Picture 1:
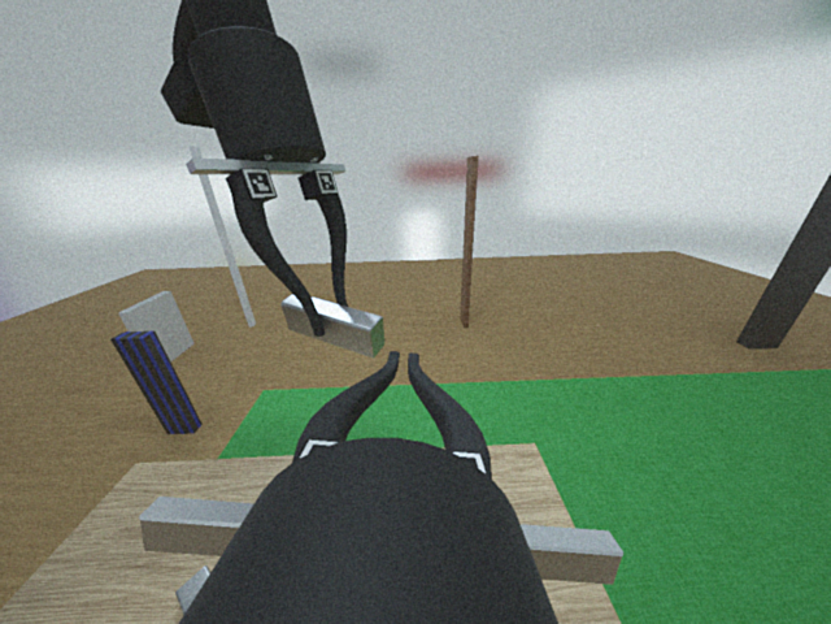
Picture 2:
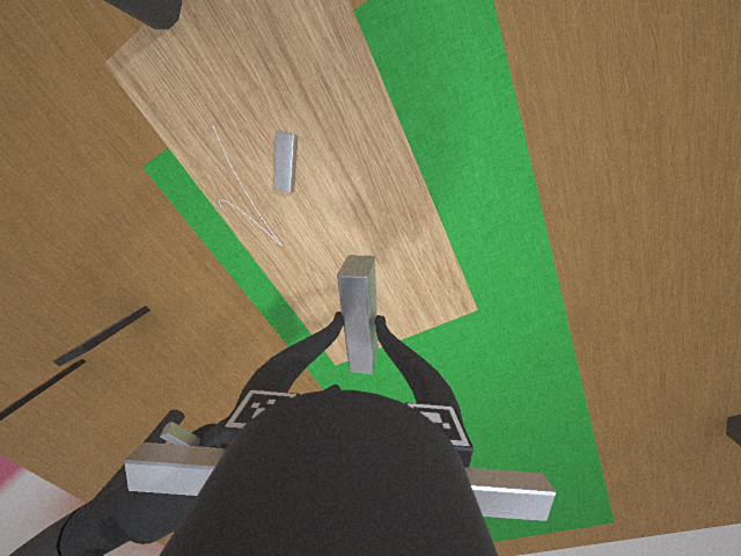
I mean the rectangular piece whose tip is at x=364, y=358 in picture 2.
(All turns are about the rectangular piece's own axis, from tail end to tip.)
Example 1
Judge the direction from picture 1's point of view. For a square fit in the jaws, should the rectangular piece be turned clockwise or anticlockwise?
Clockwise
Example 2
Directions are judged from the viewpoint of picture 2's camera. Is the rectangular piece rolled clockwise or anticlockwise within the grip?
Clockwise
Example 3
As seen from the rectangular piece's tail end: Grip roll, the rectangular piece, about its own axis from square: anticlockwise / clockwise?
Clockwise
